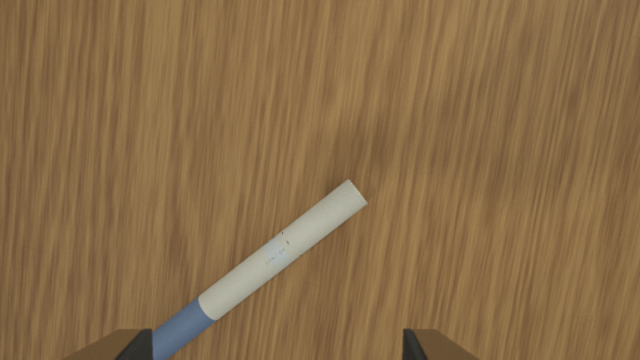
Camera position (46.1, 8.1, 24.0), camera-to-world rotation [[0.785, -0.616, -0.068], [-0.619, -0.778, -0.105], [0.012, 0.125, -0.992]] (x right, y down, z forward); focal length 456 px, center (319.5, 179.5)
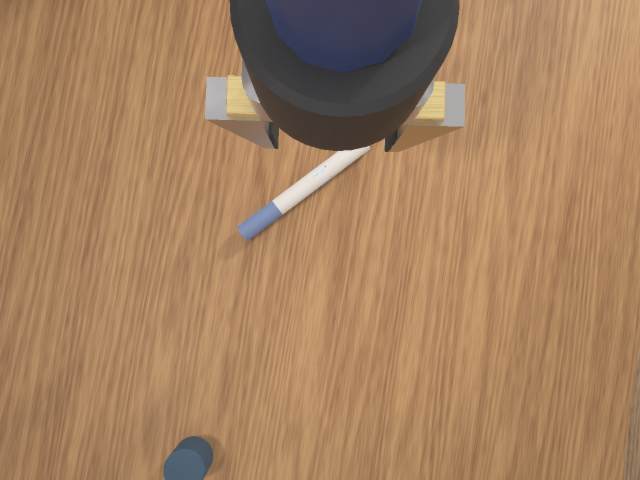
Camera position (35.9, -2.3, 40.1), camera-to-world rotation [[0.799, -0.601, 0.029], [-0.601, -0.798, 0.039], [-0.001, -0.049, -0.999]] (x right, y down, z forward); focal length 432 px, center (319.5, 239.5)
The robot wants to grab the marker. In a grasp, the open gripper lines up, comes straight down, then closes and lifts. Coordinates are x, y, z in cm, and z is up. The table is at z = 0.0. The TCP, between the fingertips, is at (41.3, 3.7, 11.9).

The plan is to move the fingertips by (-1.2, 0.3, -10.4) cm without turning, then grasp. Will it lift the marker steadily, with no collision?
No

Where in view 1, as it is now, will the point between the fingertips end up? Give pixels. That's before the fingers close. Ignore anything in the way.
(272, 259)

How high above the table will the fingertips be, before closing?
1.4 cm
